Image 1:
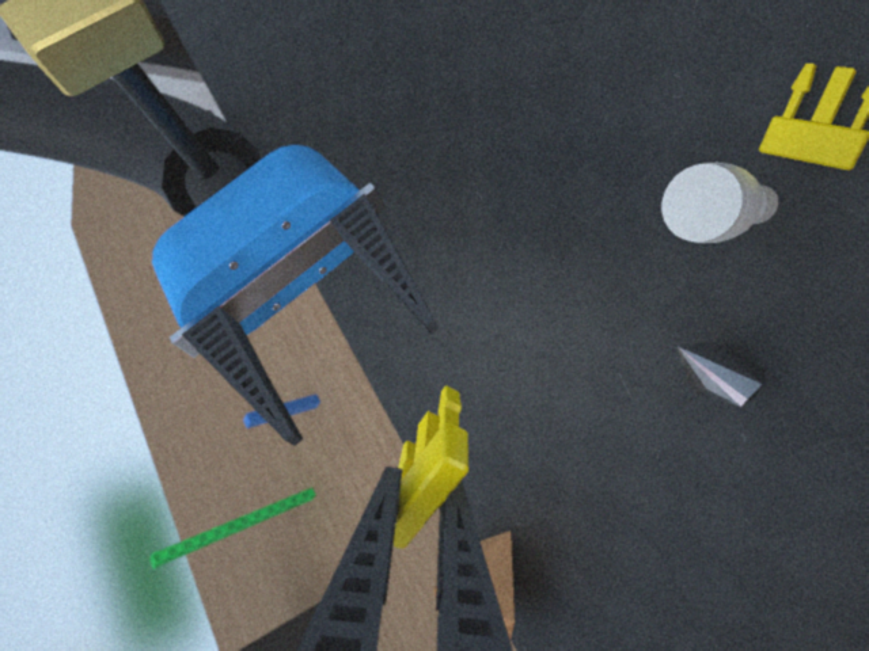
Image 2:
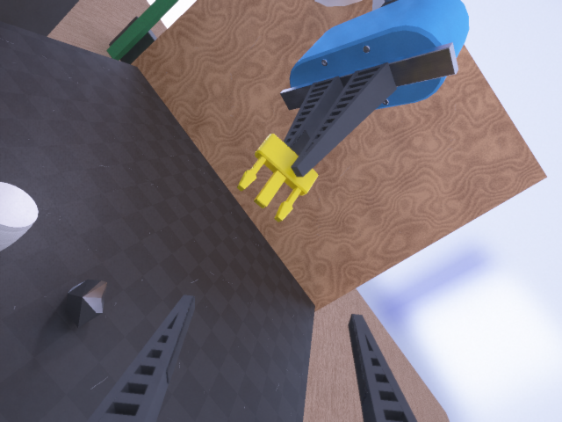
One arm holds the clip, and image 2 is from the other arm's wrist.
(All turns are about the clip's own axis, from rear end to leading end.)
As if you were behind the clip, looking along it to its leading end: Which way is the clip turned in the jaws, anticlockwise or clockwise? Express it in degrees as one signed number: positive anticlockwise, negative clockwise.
-23
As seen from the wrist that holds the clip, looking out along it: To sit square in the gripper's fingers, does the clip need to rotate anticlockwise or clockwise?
Anticlockwise
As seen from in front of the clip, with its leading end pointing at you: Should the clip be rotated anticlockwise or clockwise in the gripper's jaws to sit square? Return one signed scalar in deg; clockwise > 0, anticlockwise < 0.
23
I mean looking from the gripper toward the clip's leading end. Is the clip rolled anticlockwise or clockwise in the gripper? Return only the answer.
Clockwise
